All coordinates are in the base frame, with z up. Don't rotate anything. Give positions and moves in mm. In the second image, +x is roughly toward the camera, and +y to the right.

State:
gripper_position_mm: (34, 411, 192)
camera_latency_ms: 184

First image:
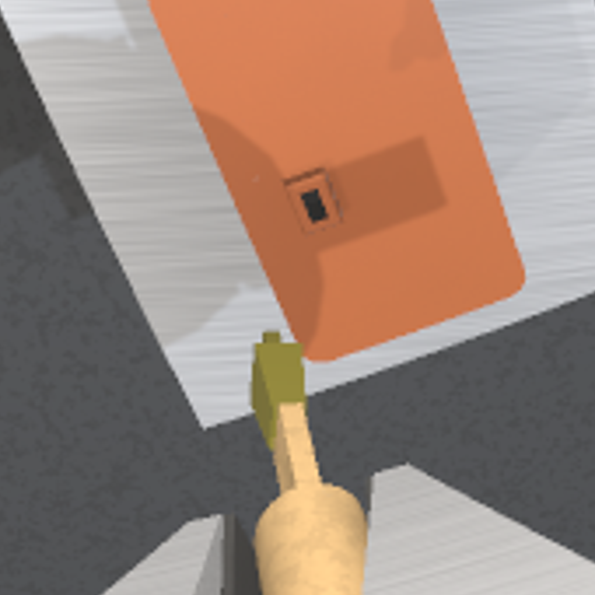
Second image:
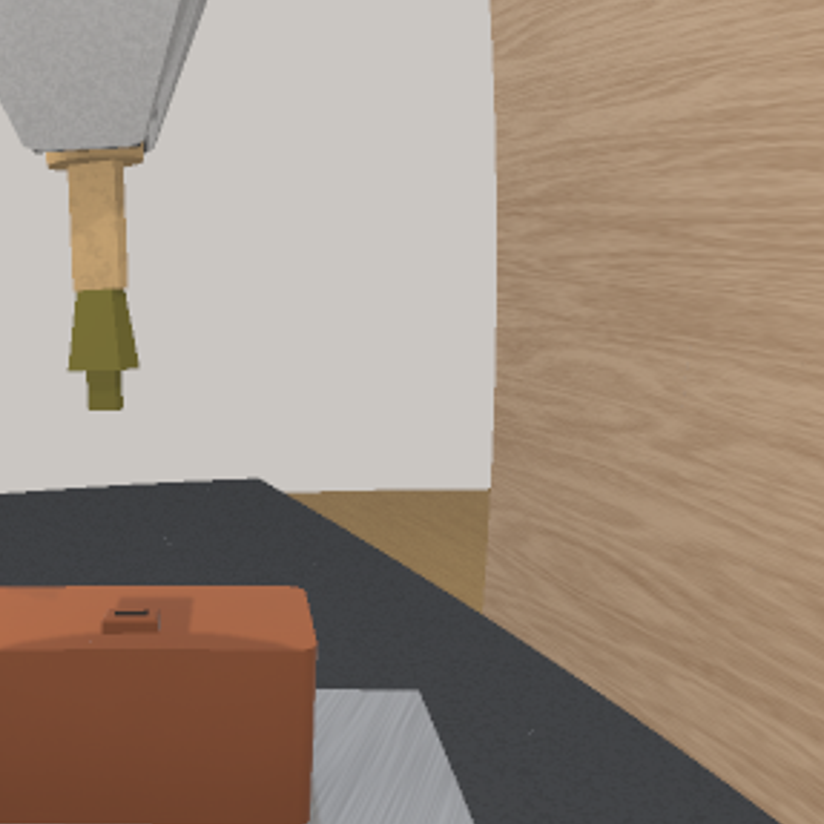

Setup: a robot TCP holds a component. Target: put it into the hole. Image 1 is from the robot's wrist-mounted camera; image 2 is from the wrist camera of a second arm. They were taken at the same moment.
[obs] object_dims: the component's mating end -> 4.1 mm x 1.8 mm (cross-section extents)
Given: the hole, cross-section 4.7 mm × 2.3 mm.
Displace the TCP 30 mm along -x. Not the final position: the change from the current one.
(-30, 0, 0)
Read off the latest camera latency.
184 ms
